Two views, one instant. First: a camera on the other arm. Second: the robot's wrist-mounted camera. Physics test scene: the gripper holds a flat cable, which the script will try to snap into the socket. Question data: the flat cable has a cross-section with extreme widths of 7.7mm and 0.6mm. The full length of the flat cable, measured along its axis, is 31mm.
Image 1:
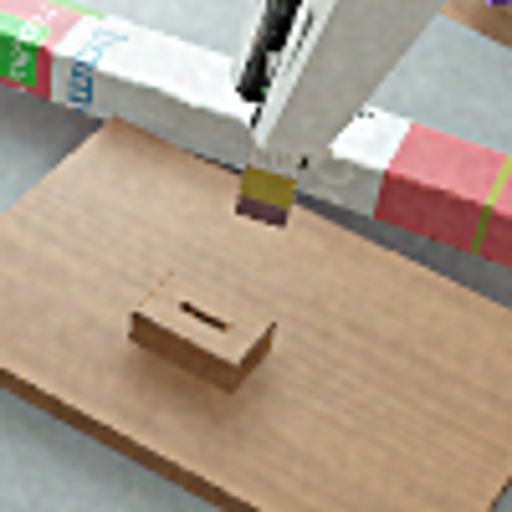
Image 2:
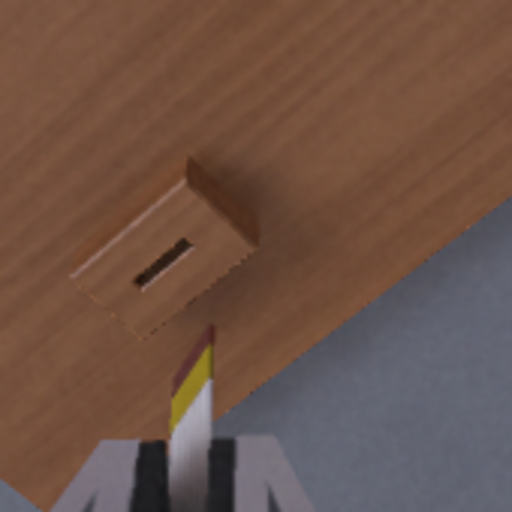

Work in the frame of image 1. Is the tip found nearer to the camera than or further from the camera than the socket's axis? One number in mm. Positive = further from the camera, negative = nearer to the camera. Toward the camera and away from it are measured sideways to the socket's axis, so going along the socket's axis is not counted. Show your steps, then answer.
Image 1: tip at (260, 220), socket at (204, 316)
Image 2: tip at (193, 352), socket at (162, 264)
Let g be the gap along the axis, d the offset away from image 1's camera, and s the offset to the right in image 1
s ≈ 5.9 mm
In image 1 it looks 15.4 mm out along the axis: 0.71 g + 0.7 d - 0.01 s = 15.4
In image 2 it looks 4.5 mm across the axis (right is positive): -0.98 d + 0.21 s = 4.5
Solving: g = 25.1 mm, d = -3.3 mm
So: -3.3
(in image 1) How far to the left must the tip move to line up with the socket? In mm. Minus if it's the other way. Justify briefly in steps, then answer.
Tip at (260, 220), socket at (204, 316)
Gap along the axis ≈ 25.0 mm
Pushed straight in, it lands at (238, 338)
Its miss has a component of 37.4 px to the right
Scale that way ≈ 6.32 px/mm
Offset = 37.4 / 6.32 = 5.9 mm
So: 5.9
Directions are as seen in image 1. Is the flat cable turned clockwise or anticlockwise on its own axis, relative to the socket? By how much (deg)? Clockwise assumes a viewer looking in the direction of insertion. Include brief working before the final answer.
Across its tip, its midline runs from (235, 212) to (285, 227)
Matched to the socket, that would run from (238, 208) to (282, 232)
So it's rolled about 16° anticlockwise
So: Anticlockwise, 16°
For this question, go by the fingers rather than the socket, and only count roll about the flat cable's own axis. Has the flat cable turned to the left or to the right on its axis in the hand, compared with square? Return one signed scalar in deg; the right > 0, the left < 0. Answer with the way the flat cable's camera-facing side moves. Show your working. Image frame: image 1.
Across its tip, its midline runs from (235, 212) to (285, 227)
Square in the fingers, that would run from (235, 222) to (284, 217)
So it's rolled about 32° to the left
So: -32
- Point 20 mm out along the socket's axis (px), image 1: (219, 223)
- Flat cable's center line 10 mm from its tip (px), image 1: (271, 171)
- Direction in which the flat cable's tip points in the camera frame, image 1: [-0.14, 0.66, 0.74]
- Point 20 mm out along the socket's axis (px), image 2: (147, 358)
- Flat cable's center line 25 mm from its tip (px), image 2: (188, 503)
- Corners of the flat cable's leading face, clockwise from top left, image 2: (209, 323), (214, 325), (178, 380), (173, 378)
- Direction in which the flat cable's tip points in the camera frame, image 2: [-0.03, -0.54, 0.84]
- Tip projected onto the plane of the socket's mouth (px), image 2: (207, 233)
